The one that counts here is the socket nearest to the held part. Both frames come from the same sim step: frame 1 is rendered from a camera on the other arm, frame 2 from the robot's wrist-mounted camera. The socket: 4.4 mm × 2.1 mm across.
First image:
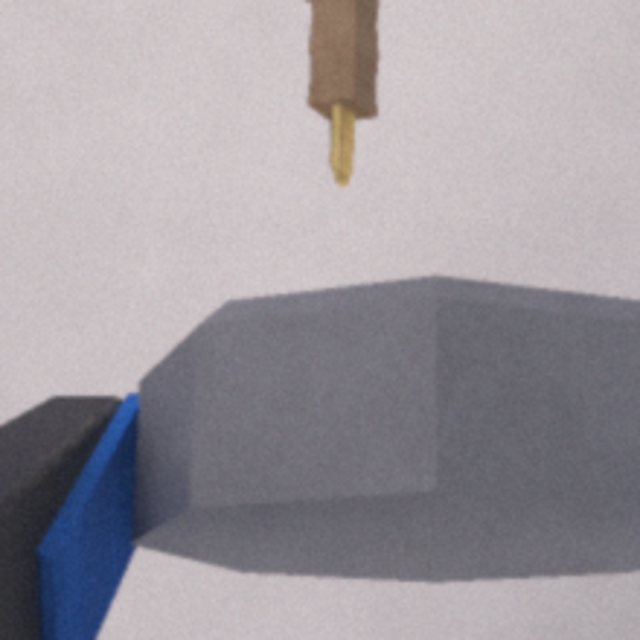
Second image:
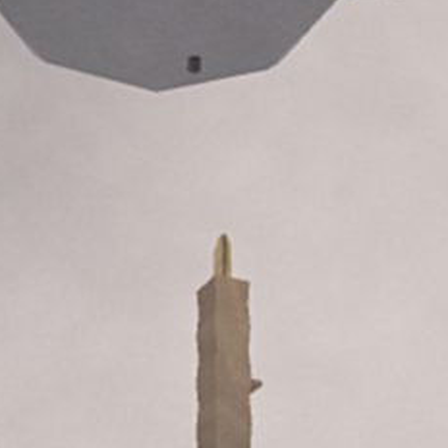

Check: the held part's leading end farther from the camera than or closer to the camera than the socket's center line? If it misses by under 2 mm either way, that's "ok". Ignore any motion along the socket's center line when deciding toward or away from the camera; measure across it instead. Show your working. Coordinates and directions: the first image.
The first image: leading end at [341, 184], socket at [379, 393]
The second image: leading end at [222, 236], socket at [194, 64]
Let g be the gap along the axis, d the offset away from the first image's camera, and s the offset to the right in the first image
s ≈ -4.1 mm
In the first image it looks 21.0 mm out along the axis: 0.97 g - 0.23 d = 21.0
In the second image it looks 23.5 mm out along the axis: 0.82 g + 0.57 d = 23.5
Solving: g = 23.4 mm, d = 7.5 mm
So: farther
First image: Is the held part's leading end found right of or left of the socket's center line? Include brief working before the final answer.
Leading end at [341, 184], socket at [379, 393]
Gap along the axis ≈ 23.4 mm
Pushed straight in, it lands at [336, 411]
Its miss has a component of 42.9 px left
Scale that way ≈ 10.57 px/mm
Offset = 42.9 / 10.57 = 4.1 mm
So: left
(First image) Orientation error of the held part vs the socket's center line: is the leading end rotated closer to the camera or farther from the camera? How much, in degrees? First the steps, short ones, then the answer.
Leading end at [341, 184]
10 mm back along its center line: [343, 92]
If it were straight, that would be at [343, 93]
The difference has a component of 1.4 px closer to the camera
At about 3.79 px/mm, that's 1.4 / 3.79 = 0.4 mm
Its back end leans asin(0.4 / 10) = 2° that way, so its leading end points farther from the camera
So: farther, 2°
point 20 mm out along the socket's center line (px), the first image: [382, 190]
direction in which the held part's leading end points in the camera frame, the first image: [0.00, 0.95, -0.31]
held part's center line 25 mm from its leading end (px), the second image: [223, 402]
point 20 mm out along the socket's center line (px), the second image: [194, 188]
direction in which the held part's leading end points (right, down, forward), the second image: [0.00, -0.92, 0.39]
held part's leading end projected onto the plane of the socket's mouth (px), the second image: [221, 95]
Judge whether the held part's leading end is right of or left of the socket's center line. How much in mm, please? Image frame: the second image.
right, 3.9 mm
